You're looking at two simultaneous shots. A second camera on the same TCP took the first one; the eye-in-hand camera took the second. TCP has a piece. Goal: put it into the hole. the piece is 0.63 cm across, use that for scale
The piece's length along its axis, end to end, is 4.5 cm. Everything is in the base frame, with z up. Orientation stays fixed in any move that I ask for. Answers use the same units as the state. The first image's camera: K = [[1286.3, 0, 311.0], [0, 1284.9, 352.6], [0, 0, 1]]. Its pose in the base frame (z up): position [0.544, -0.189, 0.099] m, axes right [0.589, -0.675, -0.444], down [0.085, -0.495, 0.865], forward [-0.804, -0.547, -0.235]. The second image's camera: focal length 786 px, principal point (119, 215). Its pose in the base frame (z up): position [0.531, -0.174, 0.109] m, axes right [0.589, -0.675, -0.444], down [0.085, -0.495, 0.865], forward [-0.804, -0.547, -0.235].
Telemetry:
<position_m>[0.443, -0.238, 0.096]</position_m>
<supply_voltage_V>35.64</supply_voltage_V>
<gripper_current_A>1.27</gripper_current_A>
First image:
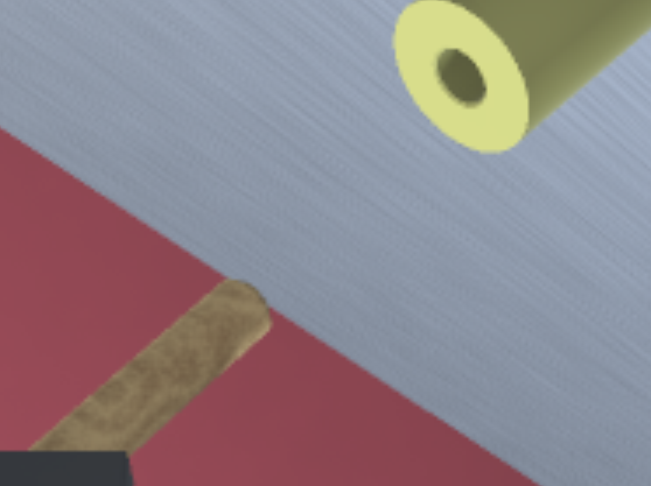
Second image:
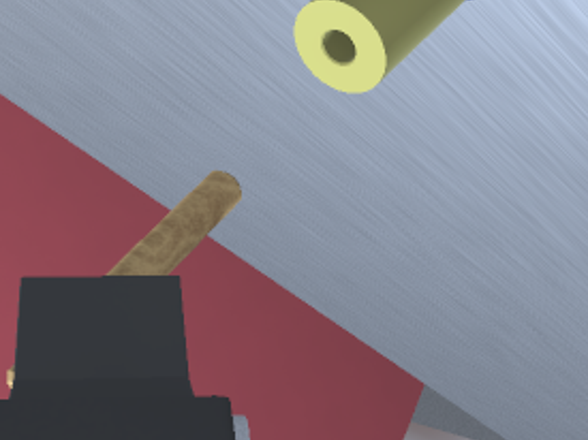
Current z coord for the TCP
0.096 m

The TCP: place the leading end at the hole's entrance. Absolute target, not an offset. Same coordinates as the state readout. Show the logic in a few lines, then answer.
Now at [0.443, -0.238, 0.096]
Move by [-0.002, -0.011, -0.034]
x: 0.443 - 0.002 = 0.441
y: -0.238 - 0.011 = -0.249
z: 0.096 - 0.034 = 0.062
So: [0.441, -0.249, 0.062]
